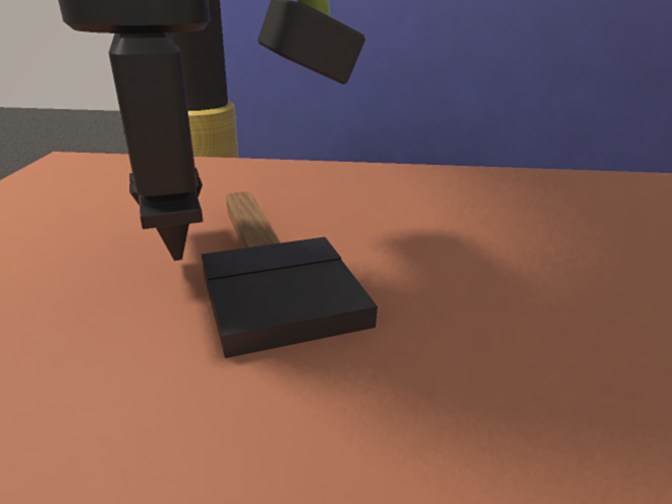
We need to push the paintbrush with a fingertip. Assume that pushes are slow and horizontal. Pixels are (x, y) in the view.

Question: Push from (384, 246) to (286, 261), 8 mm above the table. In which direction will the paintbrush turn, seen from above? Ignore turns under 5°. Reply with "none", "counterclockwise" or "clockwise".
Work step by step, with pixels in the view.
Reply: In the view, it goes mostly left.
The center of mass is at (271, 265).
The push's line passes through the center of mass.
Pushing left, through the center of mass, slides it with almost no turn.
Answer: none
